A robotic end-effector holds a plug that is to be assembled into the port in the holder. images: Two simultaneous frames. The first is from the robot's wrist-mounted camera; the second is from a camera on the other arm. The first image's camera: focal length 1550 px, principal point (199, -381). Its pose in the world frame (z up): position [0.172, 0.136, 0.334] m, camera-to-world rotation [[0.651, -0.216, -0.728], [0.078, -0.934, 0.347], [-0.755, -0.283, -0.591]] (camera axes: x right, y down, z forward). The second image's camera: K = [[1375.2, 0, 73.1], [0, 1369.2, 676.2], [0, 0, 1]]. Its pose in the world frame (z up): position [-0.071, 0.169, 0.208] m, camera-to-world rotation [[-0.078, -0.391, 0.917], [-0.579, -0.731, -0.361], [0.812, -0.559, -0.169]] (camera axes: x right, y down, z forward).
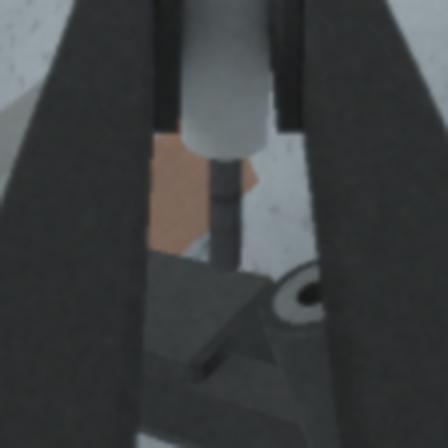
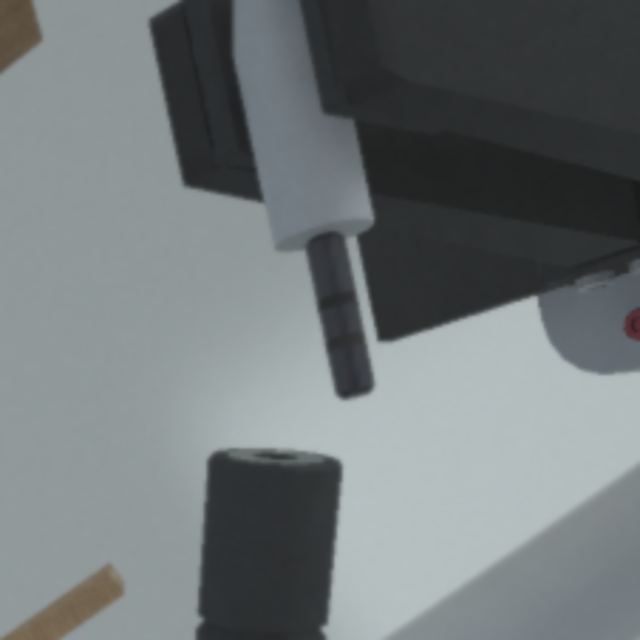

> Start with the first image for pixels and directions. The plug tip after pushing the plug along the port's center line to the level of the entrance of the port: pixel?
(244, 318)
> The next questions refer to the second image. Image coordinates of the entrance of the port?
(275, 456)
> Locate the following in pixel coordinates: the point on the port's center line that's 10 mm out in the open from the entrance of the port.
(284, 344)
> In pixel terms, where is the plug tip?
(356, 396)
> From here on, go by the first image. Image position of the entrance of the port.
(314, 293)
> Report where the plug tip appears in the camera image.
(225, 266)
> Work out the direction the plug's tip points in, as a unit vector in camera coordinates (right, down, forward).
[0.00, 0.98, 0.17]
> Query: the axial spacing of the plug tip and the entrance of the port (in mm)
6.1 mm
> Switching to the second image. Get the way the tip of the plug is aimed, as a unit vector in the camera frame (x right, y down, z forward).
[0.22, 0.97, 0.06]
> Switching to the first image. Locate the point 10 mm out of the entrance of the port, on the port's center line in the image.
(282, 207)
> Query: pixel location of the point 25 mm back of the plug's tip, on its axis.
(225, 33)
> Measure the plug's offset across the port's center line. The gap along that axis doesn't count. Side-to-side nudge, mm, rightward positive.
7.5 mm
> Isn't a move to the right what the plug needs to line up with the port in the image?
Yes
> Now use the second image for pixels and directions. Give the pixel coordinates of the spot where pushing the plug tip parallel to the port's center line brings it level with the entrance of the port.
(349, 467)
